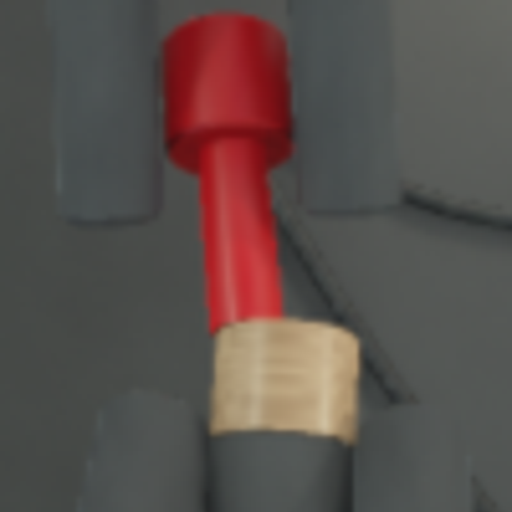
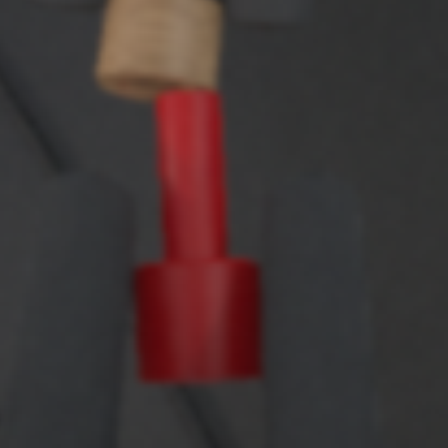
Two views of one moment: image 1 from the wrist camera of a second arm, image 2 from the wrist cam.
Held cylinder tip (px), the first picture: (247, 331)
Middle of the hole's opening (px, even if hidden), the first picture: (287, 340)
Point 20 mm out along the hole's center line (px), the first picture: (296, 171)
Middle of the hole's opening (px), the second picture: (155, 88)
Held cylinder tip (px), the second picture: (188, 97)
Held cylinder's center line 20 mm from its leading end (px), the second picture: (195, 252)
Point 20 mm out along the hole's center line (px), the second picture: (135, 241)
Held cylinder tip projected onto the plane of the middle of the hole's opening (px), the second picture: (188, 91)
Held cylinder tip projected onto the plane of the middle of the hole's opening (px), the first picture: (247, 338)

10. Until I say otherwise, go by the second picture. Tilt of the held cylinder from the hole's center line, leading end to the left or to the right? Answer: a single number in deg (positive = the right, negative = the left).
-9

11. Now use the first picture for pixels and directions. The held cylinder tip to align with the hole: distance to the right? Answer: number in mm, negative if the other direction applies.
4.3

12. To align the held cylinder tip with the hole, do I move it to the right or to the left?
Right
